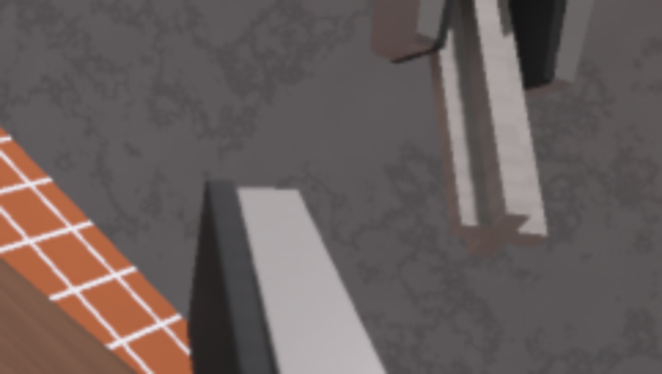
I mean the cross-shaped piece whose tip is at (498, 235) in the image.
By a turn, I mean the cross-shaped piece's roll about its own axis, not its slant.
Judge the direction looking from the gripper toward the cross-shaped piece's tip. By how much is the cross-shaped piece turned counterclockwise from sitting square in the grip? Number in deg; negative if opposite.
-14
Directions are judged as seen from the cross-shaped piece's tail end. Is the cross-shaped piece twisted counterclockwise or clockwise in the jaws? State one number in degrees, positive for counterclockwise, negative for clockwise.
-14
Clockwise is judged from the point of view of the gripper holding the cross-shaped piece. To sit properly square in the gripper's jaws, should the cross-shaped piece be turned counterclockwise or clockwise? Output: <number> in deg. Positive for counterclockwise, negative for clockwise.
14
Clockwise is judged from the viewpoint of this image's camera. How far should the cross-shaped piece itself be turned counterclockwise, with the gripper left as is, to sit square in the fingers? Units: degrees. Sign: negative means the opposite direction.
-14
